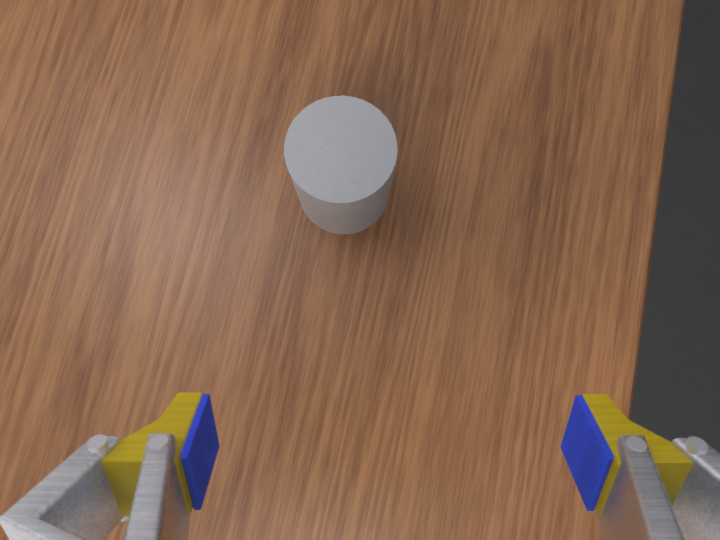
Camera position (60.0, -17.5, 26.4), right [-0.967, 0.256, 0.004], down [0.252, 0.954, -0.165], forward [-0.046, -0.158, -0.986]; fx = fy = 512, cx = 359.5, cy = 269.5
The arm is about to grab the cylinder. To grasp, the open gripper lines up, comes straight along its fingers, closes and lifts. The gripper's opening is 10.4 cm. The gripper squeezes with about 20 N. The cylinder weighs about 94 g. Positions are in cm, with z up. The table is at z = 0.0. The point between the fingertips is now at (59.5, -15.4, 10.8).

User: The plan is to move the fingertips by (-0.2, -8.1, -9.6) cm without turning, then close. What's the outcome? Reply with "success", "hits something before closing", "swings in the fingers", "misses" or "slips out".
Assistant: slips out

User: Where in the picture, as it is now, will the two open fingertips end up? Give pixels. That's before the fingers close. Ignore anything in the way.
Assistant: (237, 236) and (442, 237)

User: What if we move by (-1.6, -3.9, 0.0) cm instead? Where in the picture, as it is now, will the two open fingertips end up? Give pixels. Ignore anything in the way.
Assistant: (240, 280) and (577, 281)

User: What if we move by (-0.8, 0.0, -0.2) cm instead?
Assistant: (244, 411) and (591, 412)

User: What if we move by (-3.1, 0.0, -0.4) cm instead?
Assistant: (317, 391) and (656, 392)

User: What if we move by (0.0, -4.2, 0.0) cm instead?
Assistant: (186, 282) and (522, 284)

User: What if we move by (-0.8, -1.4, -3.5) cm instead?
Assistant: (255, 363) and (538, 364)

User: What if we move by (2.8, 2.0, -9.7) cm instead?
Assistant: (221, 452) and (441, 453)

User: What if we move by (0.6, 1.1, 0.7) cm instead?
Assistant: (197, 468) and (571, 469)
